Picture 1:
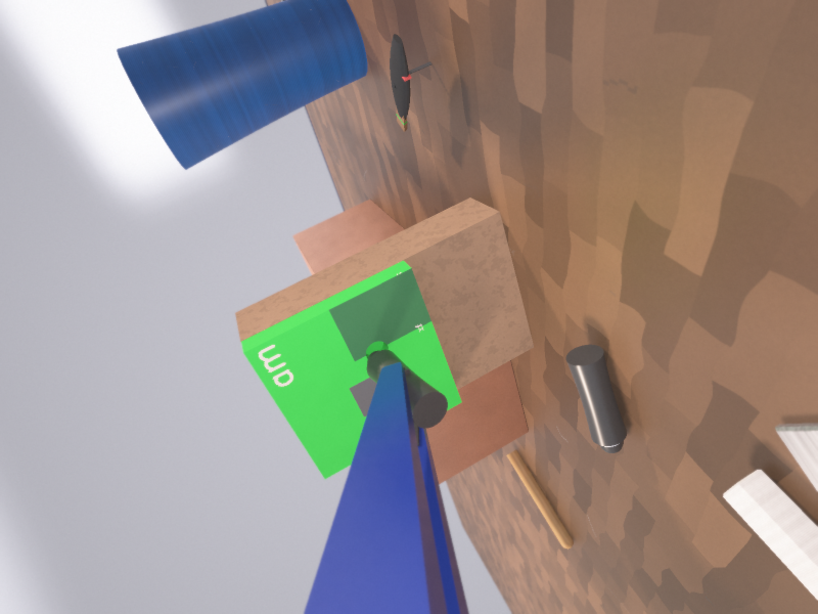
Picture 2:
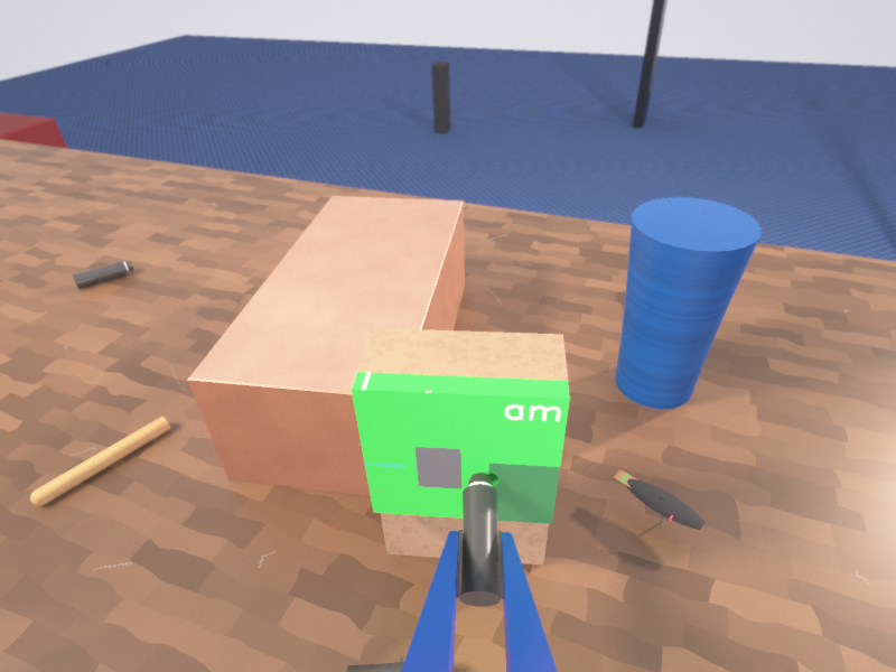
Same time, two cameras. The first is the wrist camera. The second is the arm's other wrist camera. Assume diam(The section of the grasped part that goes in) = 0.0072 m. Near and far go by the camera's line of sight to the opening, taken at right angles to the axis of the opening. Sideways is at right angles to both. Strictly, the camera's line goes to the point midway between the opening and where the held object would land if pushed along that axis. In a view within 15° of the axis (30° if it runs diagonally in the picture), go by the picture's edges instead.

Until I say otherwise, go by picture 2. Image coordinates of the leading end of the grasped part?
(480, 477)

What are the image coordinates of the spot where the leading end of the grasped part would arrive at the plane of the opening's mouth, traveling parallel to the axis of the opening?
(480, 476)

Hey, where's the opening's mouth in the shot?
(486, 479)

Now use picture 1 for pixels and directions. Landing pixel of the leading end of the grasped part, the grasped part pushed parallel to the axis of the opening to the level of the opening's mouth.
(374, 358)

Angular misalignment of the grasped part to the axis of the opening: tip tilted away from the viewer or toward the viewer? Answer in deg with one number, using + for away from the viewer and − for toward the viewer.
+2

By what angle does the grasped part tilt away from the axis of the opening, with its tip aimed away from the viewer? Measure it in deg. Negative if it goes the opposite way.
+2

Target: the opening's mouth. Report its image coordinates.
(377, 351)

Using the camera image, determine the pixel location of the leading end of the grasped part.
(375, 359)

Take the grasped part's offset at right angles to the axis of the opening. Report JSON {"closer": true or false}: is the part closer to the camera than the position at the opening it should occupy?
{"closer": false}

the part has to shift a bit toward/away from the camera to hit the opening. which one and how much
toward, 1.5 mm

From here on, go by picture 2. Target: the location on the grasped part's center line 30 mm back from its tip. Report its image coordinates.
(479, 579)

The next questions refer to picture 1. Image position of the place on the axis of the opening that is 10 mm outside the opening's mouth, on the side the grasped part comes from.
(387, 367)

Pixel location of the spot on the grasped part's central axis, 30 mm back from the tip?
(421, 401)

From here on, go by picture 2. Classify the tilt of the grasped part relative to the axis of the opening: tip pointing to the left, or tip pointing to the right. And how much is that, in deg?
left, 3°
